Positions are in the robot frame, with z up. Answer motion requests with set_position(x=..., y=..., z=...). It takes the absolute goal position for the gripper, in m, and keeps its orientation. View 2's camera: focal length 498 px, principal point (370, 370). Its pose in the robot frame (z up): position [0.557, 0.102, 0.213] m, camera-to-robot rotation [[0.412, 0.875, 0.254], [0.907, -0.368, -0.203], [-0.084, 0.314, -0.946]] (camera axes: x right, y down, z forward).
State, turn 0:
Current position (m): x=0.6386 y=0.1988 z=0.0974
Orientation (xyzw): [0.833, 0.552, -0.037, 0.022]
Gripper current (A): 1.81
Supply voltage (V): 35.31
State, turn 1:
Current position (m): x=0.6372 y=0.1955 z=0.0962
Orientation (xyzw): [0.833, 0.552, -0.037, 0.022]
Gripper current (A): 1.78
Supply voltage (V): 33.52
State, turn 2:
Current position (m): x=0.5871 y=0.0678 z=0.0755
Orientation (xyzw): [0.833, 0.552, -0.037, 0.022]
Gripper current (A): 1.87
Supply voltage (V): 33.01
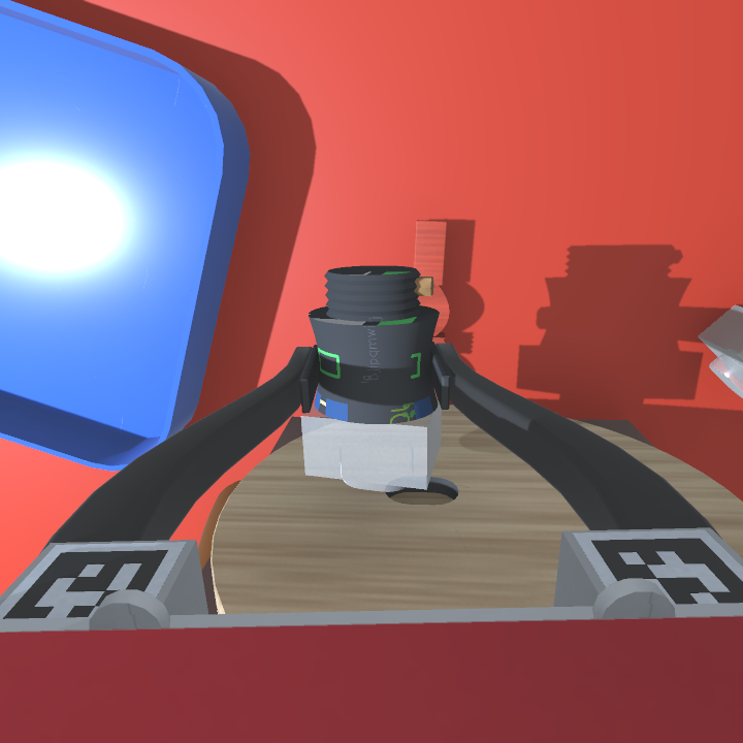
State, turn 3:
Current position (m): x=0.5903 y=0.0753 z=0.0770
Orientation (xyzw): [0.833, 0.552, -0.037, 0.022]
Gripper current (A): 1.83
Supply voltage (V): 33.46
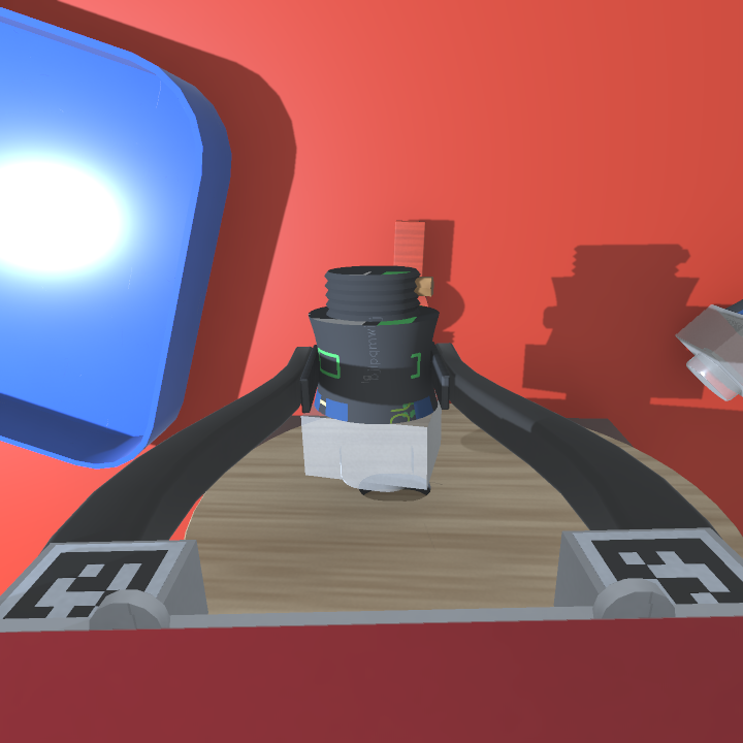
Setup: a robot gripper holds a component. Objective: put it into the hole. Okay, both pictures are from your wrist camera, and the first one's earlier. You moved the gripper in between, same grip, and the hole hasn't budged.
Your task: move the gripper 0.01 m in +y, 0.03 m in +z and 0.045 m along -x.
set_position(x=0.5453, y=0.0853, z=0.1070)

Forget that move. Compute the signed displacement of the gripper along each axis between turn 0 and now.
x=-0.0483 y=-0.1235 z=-0.0204

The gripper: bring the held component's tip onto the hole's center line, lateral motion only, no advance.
set_position(x=0.5923, y=0.0799, z=0.0741)
